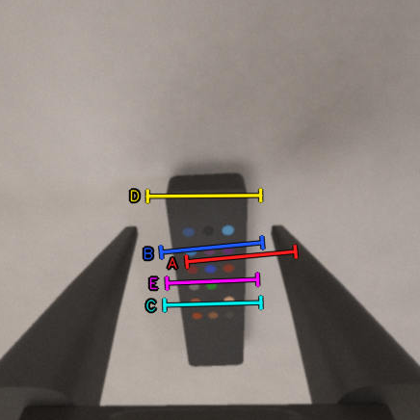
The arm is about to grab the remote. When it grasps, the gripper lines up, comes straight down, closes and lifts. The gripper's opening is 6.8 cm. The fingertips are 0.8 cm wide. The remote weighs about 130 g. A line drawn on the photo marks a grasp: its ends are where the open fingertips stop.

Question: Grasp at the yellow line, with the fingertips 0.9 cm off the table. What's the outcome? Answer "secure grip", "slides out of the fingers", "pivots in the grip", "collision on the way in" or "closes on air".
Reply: secure grip
